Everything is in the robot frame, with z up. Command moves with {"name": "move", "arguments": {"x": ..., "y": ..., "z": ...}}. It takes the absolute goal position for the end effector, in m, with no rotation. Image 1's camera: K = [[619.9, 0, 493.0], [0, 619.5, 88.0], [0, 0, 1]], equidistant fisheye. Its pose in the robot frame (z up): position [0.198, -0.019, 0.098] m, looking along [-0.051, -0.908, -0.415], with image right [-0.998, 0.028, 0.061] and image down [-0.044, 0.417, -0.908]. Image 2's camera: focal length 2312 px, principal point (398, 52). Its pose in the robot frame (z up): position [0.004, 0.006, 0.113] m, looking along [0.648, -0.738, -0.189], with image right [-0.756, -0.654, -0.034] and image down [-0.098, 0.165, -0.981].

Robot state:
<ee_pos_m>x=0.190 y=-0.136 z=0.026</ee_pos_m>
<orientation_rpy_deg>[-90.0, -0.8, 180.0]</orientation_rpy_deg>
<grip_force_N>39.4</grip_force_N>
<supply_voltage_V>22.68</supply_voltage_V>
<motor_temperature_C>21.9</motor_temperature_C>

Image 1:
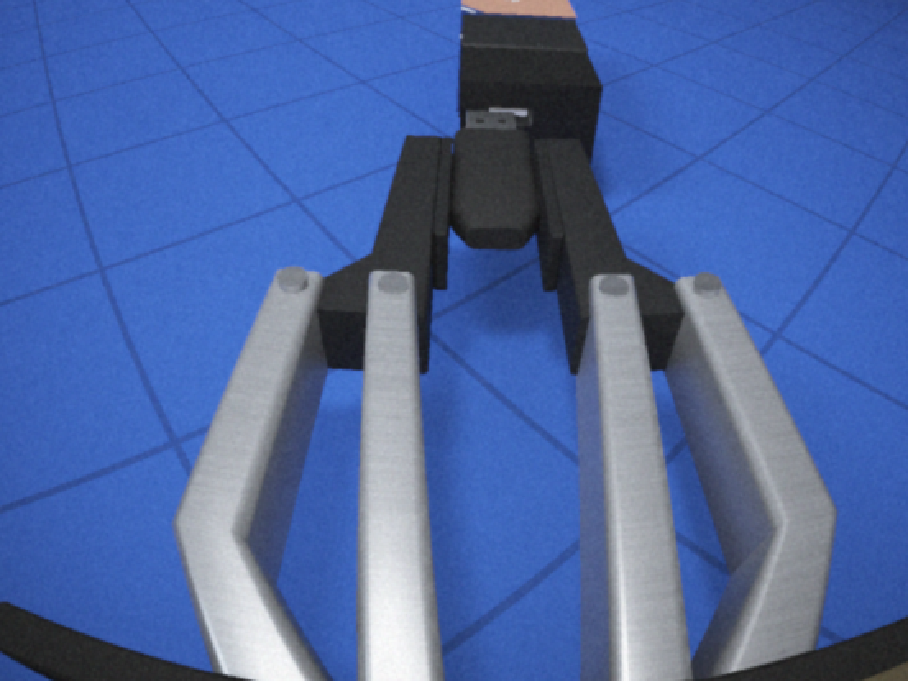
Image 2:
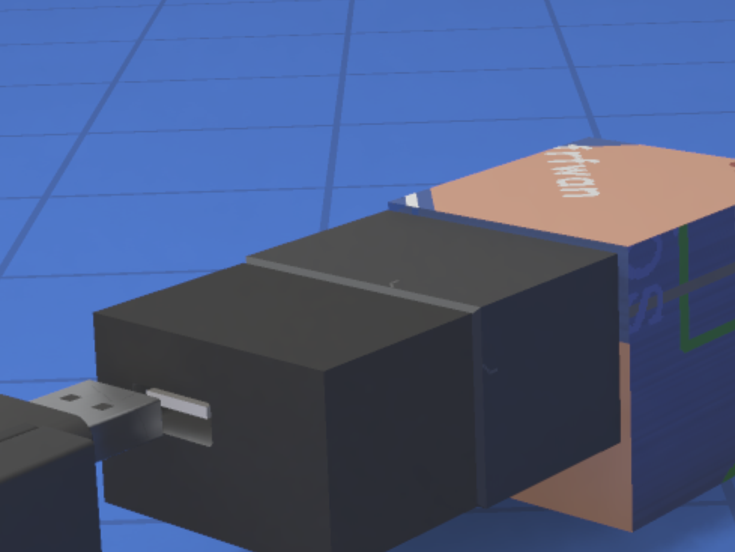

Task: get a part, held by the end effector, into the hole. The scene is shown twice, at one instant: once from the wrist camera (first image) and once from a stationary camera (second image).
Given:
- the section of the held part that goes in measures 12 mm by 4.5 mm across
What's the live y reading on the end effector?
-0.136 m
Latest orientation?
[-90.0, -0.8, 180.0]
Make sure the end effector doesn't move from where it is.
{"name": "move", "arguments": {"x": 0.190, "y": -0.136, "z": 0.026}}
